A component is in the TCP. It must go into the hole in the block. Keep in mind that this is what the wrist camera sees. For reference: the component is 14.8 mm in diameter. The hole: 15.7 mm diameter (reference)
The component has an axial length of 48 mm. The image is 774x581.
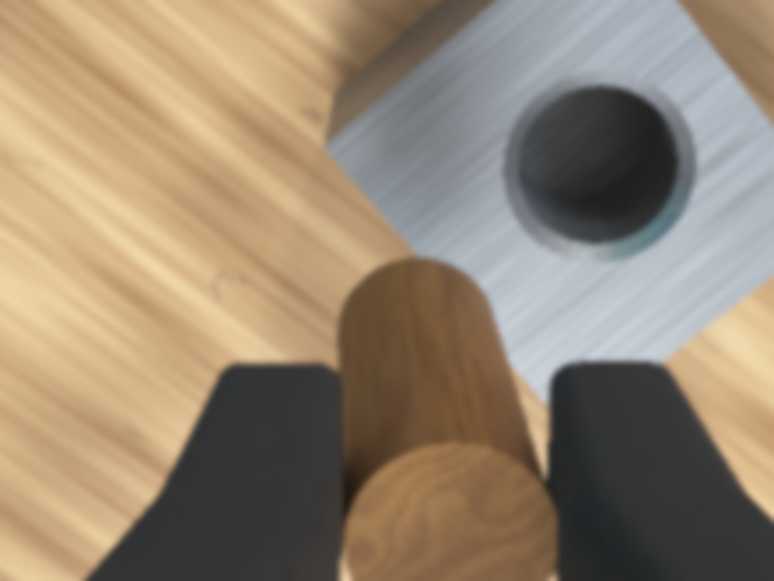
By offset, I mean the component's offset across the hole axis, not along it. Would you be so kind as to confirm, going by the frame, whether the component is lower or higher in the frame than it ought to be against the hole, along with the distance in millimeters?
Lower, 12.7 mm

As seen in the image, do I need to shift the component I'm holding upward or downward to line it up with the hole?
upward

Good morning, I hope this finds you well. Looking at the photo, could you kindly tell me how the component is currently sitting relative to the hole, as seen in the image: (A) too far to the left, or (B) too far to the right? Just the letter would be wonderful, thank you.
A

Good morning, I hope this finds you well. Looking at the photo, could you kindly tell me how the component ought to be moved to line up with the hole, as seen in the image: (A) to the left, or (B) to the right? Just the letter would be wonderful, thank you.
B

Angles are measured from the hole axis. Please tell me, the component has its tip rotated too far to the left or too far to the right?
Too far to the left.
